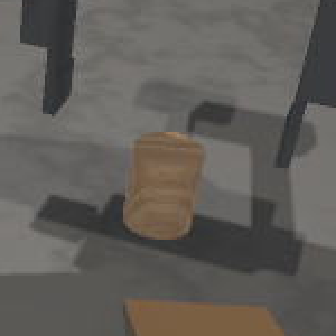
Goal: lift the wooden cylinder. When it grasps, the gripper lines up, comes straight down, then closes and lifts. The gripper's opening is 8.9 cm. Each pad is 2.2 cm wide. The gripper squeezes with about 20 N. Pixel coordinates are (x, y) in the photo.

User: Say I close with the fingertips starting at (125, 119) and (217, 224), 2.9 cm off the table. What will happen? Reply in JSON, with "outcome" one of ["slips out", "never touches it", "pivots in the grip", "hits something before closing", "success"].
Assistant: {"outcome": "success"}
